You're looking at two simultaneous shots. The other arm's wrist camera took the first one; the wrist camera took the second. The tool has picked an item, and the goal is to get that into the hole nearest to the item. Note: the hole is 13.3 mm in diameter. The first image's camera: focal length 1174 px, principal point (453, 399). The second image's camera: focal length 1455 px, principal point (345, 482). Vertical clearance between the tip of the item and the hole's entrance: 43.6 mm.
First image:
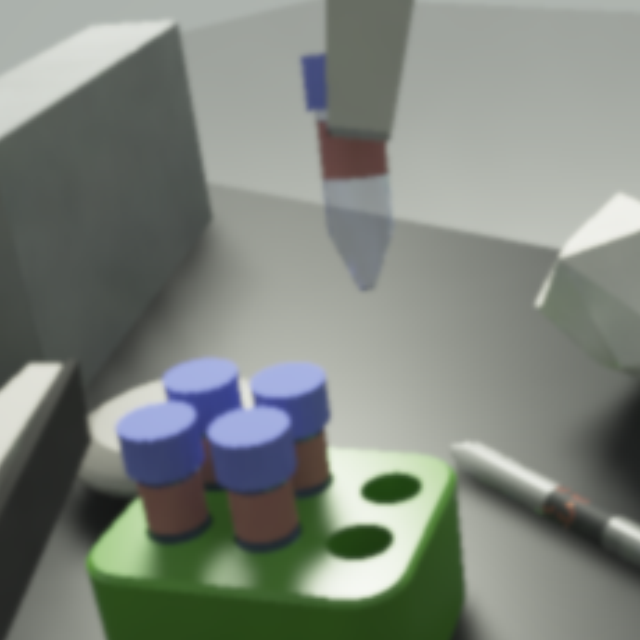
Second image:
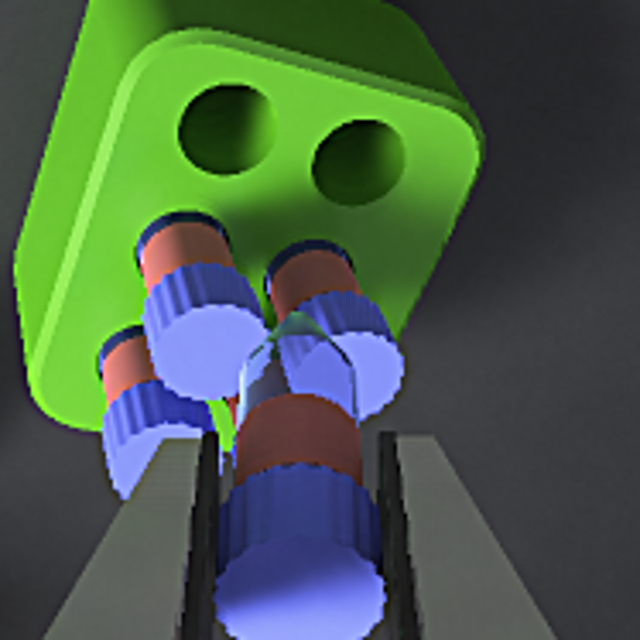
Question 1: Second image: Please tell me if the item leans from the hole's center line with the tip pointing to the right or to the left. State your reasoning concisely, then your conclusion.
Tip at (298, 322)
30 mm back along its center line: (299, 505)
If it were straight, that would be at (366, 504)
The difference has a component of 62.8 px to the left
At about 10.63 px/mm, that's 62.8 / 10.63 = 5.9 mm
Its rear end leans asin(5.9 / 30) = 11° that way, so its tip points to the right
Final answer: Right

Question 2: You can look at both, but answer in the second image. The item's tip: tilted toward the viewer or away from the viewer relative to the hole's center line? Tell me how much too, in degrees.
Away, 5 deg

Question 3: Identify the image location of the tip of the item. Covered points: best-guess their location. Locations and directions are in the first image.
(367, 288)

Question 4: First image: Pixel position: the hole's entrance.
(390, 488)

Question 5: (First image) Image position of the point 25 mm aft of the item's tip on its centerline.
(353, 152)

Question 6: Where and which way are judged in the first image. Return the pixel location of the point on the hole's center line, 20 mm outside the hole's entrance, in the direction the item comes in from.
(380, 401)

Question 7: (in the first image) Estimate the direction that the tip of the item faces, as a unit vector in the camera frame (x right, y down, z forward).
[0.08, 0.96, 0.26]

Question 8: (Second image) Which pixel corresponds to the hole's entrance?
(228, 130)

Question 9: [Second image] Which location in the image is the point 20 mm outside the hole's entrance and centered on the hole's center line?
(258, 209)

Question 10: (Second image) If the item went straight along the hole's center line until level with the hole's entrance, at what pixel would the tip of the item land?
(226, 131)

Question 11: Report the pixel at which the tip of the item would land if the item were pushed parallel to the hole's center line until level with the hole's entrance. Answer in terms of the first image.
(390, 487)
